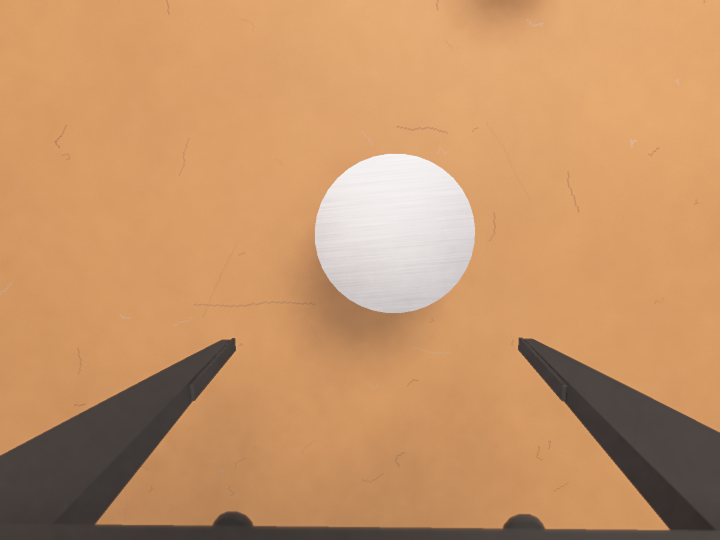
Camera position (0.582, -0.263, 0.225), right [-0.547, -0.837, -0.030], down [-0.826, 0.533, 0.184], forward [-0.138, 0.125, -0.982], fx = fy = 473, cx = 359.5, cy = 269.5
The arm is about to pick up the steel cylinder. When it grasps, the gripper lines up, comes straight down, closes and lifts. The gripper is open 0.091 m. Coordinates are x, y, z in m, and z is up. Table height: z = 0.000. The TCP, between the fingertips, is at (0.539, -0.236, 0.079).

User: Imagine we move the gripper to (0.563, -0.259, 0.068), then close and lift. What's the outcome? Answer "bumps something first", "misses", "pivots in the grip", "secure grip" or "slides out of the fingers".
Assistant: misses

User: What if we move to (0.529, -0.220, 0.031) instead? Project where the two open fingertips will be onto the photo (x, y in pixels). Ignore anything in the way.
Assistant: (252, 343) and (463, 343)

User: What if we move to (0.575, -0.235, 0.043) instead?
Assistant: (206, 240) and (440, 237)

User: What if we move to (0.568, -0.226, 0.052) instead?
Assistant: (189, 270) and (433, 268)
